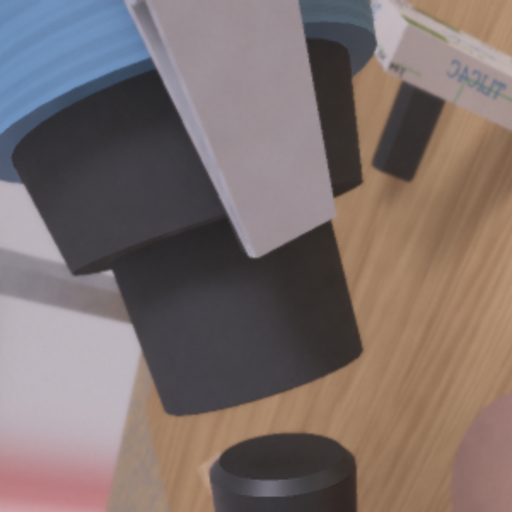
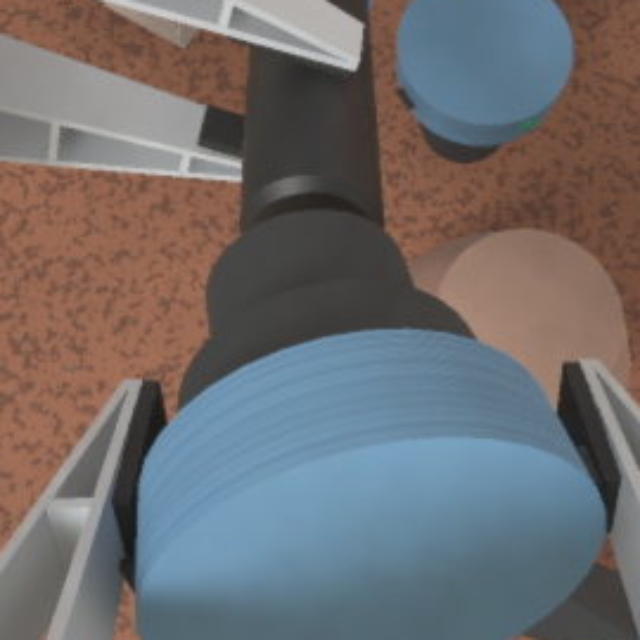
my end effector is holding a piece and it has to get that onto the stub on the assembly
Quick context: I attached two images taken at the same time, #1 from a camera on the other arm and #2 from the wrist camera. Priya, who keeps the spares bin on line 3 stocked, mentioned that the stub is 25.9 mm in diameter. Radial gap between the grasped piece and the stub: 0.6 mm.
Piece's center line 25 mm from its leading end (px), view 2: (335, 403)
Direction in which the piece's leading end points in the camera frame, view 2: [-0.21, -0.67, 0.71]
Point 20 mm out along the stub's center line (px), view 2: (313, 328)
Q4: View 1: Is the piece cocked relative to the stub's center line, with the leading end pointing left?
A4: No
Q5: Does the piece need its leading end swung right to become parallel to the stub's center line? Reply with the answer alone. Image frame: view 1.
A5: No
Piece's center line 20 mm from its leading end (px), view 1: (224, 252)
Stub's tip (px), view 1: (281, 454)
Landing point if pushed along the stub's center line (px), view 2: (307, 227)
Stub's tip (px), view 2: (312, 235)
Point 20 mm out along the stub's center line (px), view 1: (271, 338)
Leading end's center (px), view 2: (307, 289)
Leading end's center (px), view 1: (263, 380)
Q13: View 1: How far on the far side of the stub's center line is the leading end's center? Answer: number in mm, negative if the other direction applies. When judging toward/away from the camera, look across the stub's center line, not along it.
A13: -1.4
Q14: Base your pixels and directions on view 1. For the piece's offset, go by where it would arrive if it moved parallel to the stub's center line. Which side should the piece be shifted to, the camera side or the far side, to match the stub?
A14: The far side, 1.4 mm.
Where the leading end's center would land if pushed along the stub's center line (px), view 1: (270, 458)
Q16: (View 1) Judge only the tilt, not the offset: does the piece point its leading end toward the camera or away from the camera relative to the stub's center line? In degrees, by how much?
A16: 6° toward
